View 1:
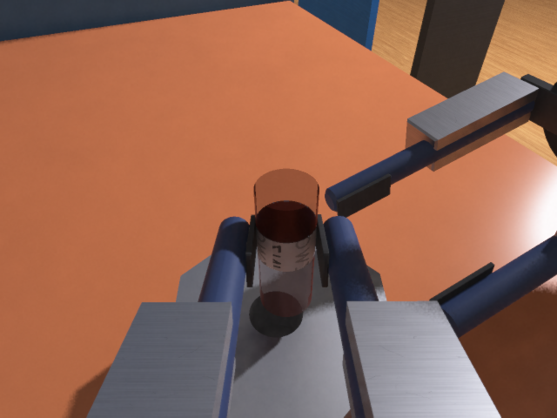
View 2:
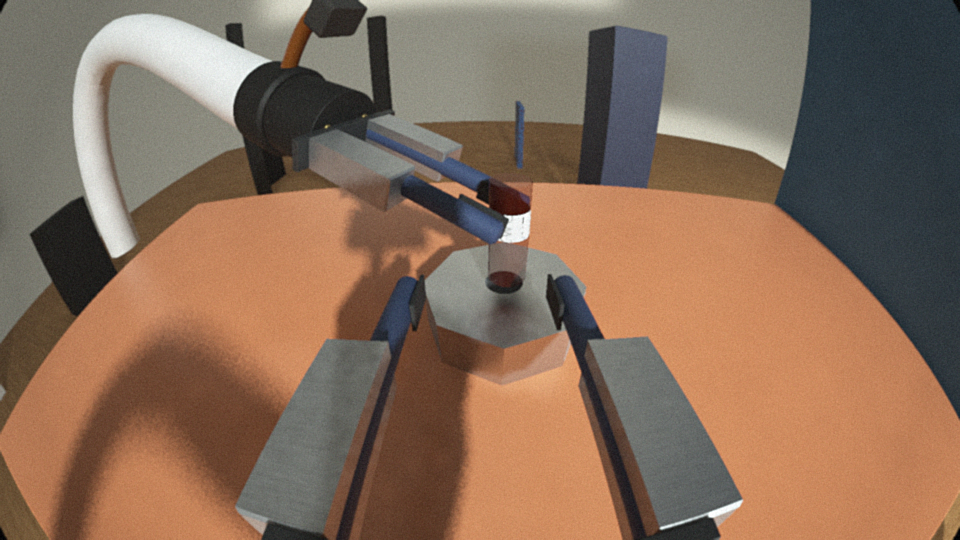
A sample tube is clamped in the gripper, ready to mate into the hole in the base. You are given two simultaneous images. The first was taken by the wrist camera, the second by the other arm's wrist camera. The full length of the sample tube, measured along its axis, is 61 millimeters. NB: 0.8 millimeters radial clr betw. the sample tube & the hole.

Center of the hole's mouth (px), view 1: (276, 313)
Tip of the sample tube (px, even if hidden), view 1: (285, 296)
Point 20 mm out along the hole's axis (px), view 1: (276, 285)
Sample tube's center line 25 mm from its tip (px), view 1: (286, 258)
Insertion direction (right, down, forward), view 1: [-0.01, 0.74, 0.67]
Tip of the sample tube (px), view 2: (506, 276)
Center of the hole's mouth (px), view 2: (504, 281)
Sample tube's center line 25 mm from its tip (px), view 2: (508, 241)
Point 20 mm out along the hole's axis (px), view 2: (504, 255)
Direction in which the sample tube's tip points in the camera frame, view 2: [0.00, 0.82, 0.57]
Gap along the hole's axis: 8.0 mm
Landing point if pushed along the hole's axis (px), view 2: (506, 287)
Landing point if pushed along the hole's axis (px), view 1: (285, 306)
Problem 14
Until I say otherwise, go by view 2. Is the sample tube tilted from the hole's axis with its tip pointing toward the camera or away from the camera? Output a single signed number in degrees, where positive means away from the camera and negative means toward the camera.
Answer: -1
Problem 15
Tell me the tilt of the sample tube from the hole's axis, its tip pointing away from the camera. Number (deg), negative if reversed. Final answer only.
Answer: -1
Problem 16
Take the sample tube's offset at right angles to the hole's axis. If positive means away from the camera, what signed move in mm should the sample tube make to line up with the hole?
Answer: +5.3 mm
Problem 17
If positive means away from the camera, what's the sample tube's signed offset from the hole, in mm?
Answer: -5.3 mm
